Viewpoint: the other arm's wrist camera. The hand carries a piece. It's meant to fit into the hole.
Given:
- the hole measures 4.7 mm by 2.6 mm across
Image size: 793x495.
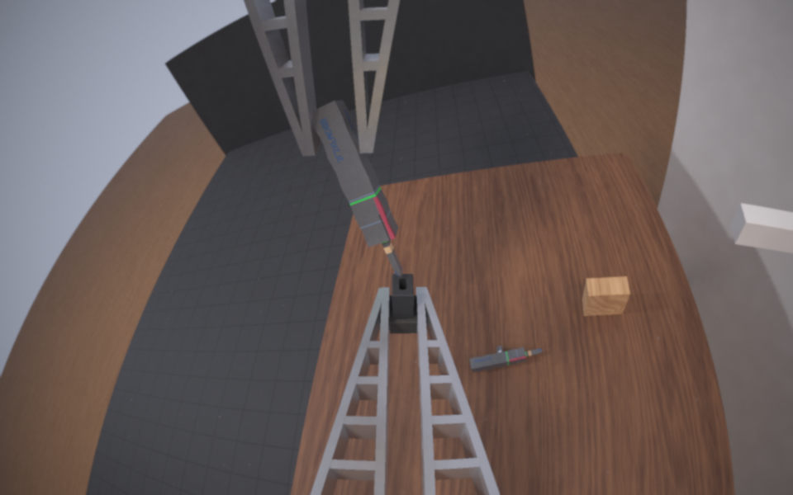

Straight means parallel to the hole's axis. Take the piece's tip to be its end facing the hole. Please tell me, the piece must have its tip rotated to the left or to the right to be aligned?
To the left.

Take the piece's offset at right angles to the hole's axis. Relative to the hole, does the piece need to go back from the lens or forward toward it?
Forward toward the lens, 1.3 mm.

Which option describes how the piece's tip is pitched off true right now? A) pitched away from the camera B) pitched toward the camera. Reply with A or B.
B

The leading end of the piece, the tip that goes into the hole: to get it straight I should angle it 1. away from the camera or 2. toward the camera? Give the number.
1

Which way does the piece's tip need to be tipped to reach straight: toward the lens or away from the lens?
Away from the lens, by 27°.

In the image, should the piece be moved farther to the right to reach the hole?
Yes

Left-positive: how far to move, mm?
-0.7 mm
